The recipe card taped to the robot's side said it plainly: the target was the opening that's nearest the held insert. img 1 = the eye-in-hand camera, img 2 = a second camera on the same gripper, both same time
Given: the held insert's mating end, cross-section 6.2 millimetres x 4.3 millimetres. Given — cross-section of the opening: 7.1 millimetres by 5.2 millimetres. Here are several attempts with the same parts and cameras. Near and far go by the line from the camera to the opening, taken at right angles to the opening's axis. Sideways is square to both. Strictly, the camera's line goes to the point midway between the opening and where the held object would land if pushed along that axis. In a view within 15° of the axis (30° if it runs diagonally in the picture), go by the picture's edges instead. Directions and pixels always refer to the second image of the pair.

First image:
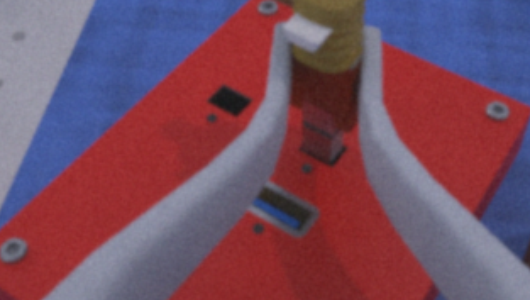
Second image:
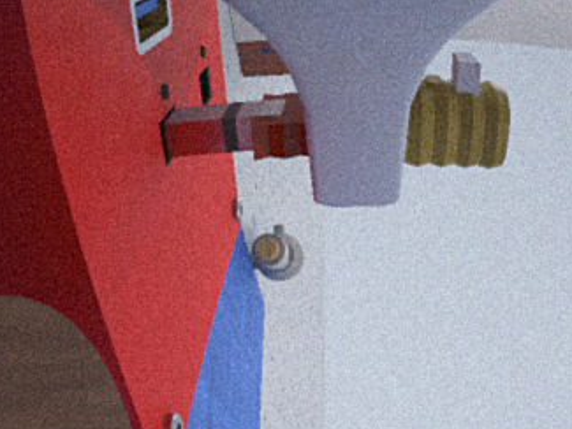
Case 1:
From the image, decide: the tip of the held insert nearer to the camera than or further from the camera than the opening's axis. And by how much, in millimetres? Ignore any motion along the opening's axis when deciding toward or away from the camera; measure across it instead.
0.0 mm
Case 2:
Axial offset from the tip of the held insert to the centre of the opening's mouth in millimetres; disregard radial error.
0.2 mm

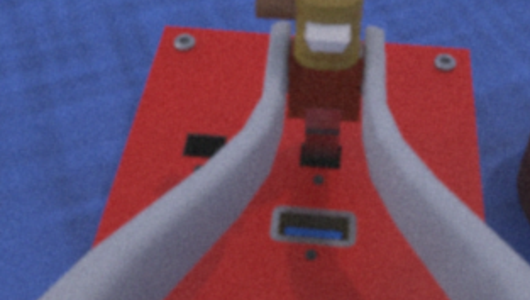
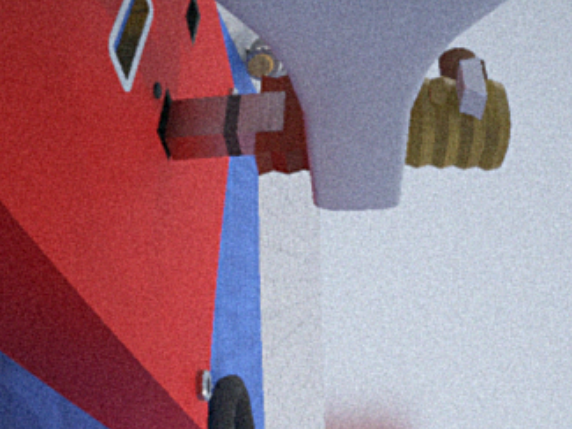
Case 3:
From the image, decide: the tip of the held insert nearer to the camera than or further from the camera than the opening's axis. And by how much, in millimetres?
0.9 mm further
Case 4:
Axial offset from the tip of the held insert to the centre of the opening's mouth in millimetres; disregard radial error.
0.2 mm

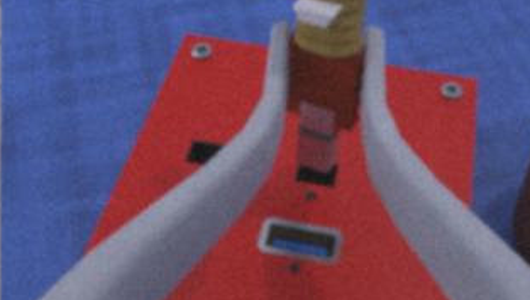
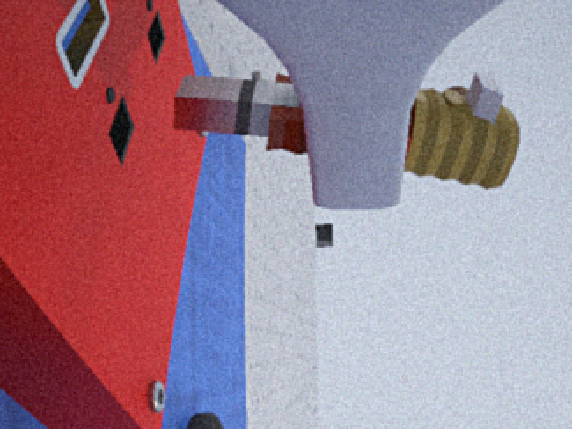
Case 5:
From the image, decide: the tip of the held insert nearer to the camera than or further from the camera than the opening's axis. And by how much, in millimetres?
2.5 mm nearer
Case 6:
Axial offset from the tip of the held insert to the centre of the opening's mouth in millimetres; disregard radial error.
8.1 mm

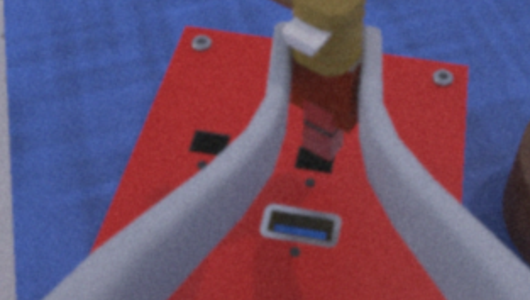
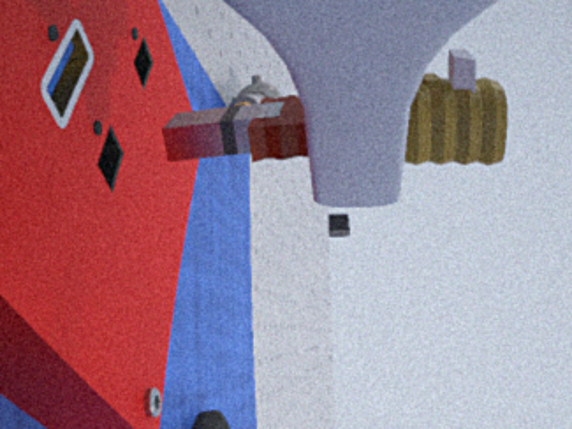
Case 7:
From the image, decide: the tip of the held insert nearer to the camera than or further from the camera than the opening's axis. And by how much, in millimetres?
3.9 mm nearer
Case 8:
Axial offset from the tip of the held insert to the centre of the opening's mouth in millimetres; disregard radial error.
9.8 mm

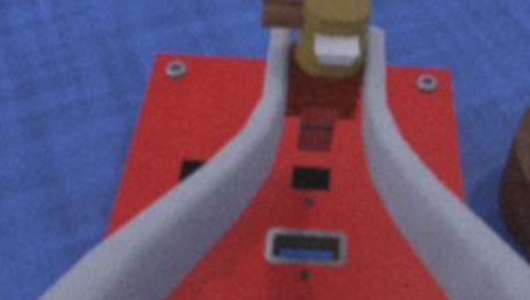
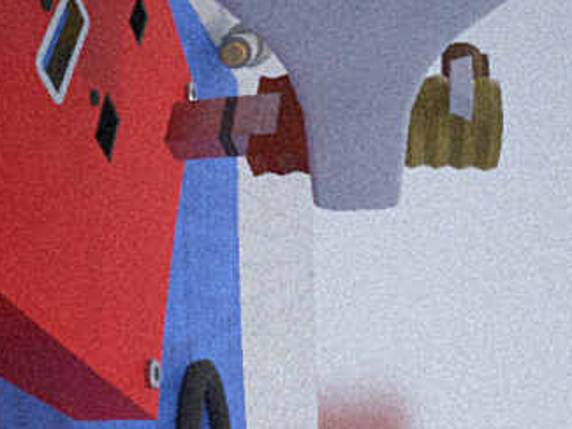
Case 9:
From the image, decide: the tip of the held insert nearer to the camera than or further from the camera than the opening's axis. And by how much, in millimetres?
1.6 mm further
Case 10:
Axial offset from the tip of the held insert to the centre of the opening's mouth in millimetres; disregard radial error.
8.1 mm
